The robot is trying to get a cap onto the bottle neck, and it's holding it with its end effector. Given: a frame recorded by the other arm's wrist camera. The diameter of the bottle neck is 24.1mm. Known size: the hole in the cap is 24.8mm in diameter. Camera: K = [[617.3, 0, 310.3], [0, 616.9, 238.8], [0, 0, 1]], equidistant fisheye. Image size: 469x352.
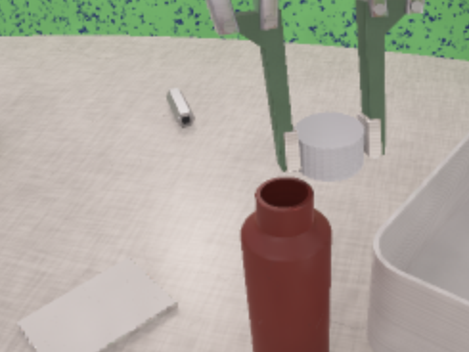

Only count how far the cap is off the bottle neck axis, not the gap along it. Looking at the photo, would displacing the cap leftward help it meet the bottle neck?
Yes

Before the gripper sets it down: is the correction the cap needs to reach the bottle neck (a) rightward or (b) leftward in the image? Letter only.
b

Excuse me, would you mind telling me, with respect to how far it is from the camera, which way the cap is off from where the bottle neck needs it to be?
Too far from the camera

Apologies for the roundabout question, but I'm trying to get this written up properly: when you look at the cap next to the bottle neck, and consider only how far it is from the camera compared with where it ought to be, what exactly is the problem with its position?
It's too far from the camera
